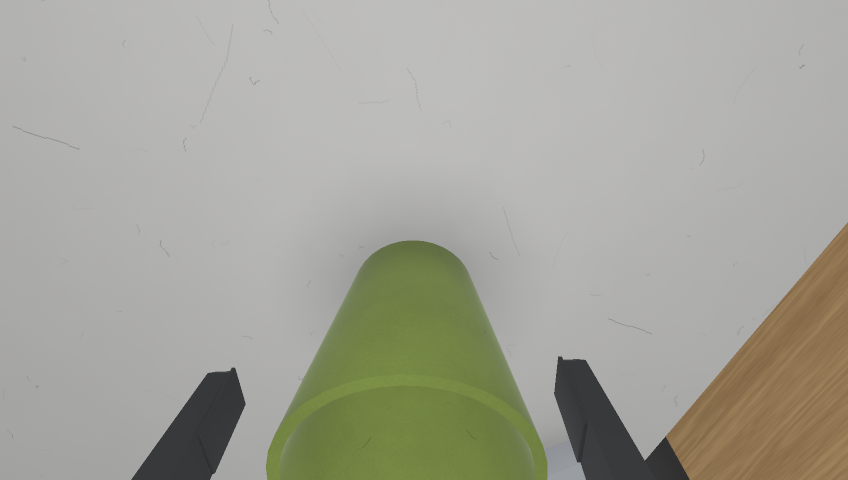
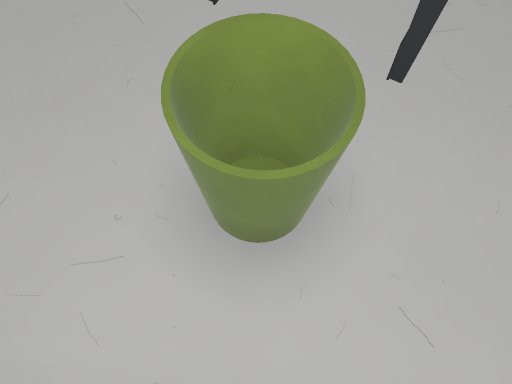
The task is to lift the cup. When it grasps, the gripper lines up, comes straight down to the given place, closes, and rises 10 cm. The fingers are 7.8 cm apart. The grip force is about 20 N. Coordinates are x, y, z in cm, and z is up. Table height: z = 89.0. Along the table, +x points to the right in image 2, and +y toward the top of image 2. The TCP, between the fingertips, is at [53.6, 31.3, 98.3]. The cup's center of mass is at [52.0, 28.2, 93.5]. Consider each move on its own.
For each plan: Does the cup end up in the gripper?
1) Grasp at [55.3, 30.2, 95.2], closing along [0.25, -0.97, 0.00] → No
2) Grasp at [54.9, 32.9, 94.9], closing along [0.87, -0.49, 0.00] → No
